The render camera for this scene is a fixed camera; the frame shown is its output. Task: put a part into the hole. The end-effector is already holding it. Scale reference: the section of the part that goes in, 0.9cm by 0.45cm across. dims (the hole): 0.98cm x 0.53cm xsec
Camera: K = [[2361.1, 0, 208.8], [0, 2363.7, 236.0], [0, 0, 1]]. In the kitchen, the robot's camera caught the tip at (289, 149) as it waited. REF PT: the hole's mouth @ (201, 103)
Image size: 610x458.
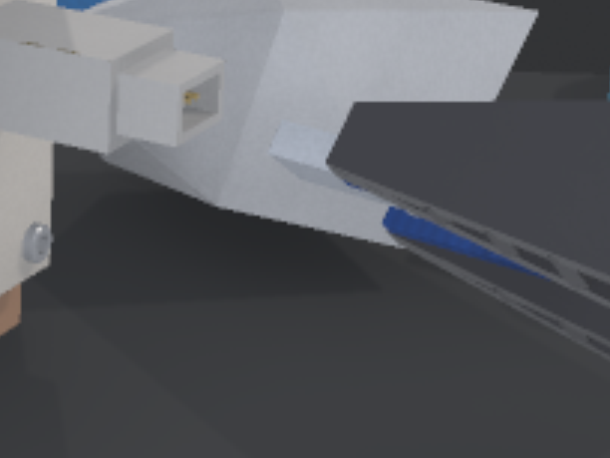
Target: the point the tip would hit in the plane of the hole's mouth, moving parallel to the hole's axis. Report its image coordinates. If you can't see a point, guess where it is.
(204, 131)
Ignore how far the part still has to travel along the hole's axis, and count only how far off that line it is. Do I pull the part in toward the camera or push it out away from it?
Pull it in toward the camera, 2.7 mm.
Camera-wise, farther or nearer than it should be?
Farther
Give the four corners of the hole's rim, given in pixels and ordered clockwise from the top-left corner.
(183, 92), (219, 72), (217, 112), (181, 134)
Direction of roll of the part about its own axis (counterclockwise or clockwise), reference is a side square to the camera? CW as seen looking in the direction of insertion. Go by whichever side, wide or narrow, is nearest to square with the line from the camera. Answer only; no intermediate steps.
clockwise
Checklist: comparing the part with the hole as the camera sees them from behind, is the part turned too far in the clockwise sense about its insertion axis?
Yes
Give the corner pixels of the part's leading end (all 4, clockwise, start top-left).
(280, 119), (312, 145), (298, 178), (265, 152)
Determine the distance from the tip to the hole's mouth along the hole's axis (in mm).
11.7 mm
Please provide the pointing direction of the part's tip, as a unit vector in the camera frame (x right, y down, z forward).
[-0.79, -0.25, 0.56]
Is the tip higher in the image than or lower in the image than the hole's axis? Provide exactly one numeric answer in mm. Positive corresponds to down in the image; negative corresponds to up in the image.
3.3
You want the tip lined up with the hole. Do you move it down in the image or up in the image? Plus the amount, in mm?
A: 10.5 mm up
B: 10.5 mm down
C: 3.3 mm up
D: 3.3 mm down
C
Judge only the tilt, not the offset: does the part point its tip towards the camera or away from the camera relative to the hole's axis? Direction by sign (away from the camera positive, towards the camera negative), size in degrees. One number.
10.3
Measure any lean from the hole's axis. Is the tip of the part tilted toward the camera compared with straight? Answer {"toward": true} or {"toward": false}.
{"toward": false}
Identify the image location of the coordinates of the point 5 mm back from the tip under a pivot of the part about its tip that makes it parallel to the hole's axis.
(326, 157)
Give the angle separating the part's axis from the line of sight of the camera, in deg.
57.5 degrees
